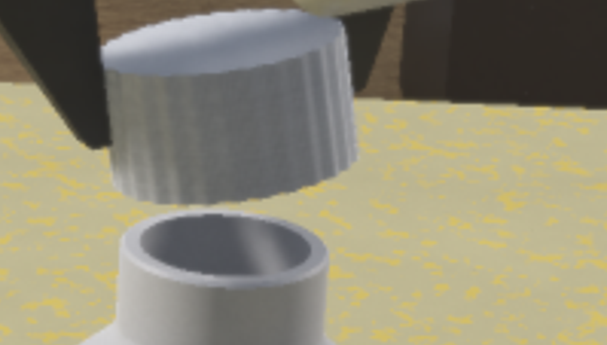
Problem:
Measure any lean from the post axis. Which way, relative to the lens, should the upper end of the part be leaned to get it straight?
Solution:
Toward the lens
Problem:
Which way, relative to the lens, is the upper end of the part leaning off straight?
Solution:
Away from the lens
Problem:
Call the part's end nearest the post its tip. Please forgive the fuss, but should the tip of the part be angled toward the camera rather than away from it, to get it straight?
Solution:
No
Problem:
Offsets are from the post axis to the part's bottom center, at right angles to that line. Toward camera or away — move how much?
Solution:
3 mm away from the camera.
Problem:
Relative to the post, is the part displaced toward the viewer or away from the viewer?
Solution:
Toward the viewer
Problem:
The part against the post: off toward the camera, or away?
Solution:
toward the camera
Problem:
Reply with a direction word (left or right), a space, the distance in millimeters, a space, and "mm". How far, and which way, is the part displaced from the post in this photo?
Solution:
right 1 mm
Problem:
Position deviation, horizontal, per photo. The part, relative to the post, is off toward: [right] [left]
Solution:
Right
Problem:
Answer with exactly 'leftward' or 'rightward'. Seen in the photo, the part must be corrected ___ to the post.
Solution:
leftward
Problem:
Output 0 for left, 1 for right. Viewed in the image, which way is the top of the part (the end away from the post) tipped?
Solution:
0
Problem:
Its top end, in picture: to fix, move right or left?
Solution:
right
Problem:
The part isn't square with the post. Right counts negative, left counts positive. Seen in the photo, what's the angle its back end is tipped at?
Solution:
11°
